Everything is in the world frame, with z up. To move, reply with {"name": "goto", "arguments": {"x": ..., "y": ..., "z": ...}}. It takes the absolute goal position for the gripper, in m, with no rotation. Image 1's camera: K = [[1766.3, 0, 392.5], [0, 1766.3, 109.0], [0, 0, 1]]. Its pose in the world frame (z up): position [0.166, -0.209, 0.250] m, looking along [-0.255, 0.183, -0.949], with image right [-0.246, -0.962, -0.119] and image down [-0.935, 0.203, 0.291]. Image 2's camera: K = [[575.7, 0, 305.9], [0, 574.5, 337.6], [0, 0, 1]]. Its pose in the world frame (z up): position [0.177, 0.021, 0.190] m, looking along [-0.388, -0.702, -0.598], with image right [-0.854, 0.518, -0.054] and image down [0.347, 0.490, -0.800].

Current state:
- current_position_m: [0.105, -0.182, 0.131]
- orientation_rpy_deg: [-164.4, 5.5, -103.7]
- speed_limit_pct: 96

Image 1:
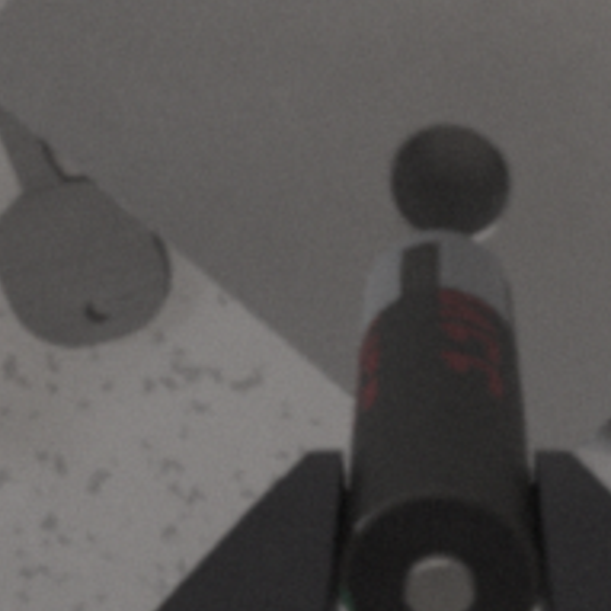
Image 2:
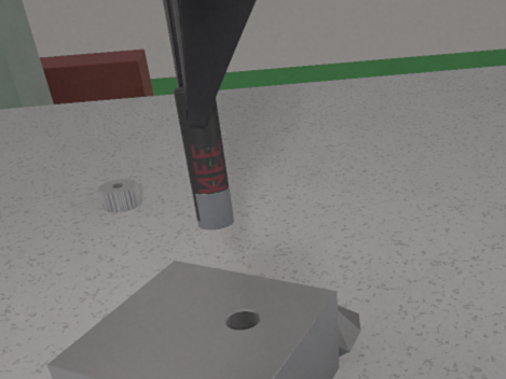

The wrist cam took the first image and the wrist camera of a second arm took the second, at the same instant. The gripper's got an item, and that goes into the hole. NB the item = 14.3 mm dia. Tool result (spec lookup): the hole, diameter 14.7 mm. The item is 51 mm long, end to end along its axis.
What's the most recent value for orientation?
[-164.4, 5.5, -103.7]
